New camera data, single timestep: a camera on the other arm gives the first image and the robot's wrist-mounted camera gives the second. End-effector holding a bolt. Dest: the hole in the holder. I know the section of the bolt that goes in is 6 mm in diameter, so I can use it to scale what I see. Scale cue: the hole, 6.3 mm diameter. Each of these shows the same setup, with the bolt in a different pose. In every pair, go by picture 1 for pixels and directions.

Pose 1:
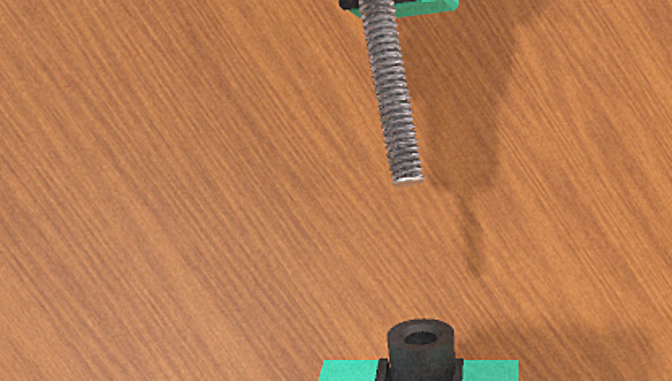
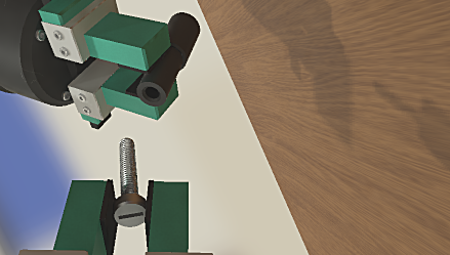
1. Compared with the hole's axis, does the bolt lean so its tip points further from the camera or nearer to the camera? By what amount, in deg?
26° nearer
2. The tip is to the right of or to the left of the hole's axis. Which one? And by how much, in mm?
0.1 mm left
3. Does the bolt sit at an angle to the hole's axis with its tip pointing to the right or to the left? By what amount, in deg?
6° right
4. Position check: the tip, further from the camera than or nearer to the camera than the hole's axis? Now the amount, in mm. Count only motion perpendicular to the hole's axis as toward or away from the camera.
0.0 mm
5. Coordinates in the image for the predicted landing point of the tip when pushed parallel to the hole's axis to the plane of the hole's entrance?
[420, 334]

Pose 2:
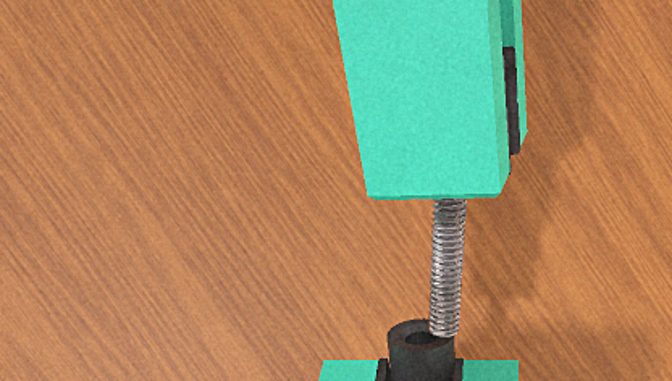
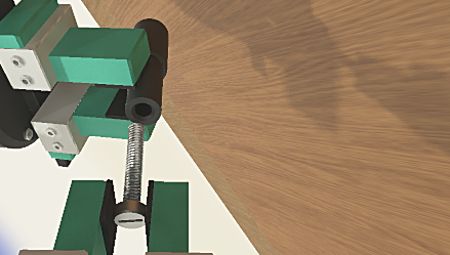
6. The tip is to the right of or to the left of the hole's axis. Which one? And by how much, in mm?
4.4 mm right
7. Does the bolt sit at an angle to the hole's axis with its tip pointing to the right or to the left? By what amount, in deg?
5° left
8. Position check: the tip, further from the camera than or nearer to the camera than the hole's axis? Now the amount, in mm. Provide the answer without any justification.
3.8 mm nearer
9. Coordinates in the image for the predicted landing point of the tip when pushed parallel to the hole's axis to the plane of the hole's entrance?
[444, 342]

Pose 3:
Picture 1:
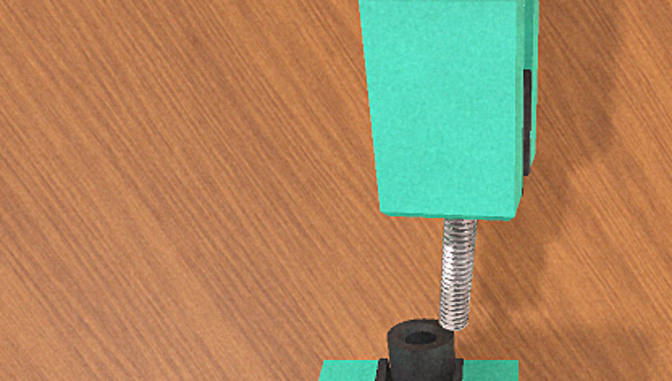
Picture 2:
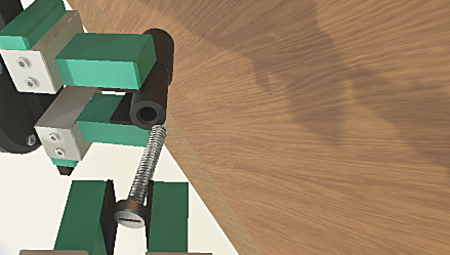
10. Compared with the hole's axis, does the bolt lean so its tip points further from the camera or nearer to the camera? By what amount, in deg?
13° further
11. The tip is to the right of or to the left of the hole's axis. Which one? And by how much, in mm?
6.5 mm right
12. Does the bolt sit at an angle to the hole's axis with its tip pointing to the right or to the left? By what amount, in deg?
5° left
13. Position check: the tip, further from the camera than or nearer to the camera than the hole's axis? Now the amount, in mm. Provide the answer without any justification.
2.7 mm further
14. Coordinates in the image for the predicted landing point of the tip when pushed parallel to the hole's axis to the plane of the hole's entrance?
[453, 325]

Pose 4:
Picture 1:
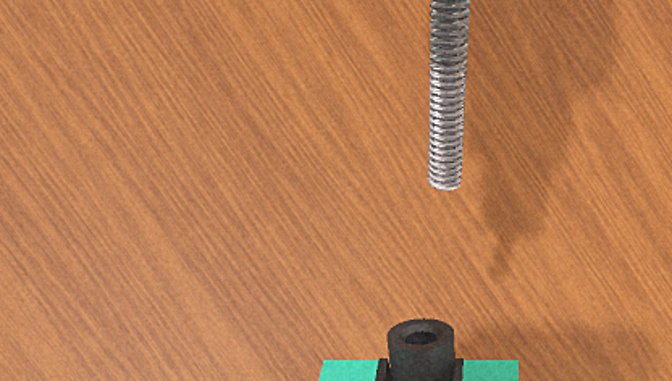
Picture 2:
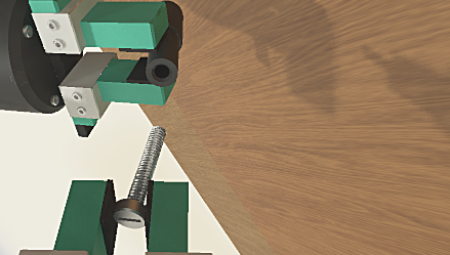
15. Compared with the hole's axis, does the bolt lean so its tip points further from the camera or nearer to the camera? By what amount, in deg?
12° further
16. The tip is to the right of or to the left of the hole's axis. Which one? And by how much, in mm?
6.0 mm right
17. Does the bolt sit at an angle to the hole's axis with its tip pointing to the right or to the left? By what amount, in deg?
4° left
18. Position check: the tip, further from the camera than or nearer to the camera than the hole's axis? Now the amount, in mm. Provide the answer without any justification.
1.2 mm nearer
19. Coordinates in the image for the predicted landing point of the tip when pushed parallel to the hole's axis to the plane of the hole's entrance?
[451, 335]
